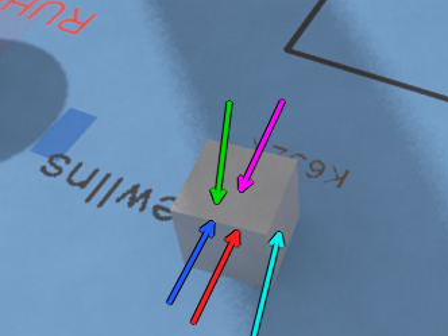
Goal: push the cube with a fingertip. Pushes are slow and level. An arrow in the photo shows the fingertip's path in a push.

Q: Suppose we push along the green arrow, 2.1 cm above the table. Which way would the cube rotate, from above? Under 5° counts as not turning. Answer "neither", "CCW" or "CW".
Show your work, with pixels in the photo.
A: The push goes from (229, 102) to (216, 201).
In the photo, it goes mostly down.
The center of mass is at (239, 214). Projected to the push's height, it's at (238, 206).
The push's line passes left of the center of mass.
Pushing down, left of the center of mass, turns it counterclockwise.
Answer: CCW
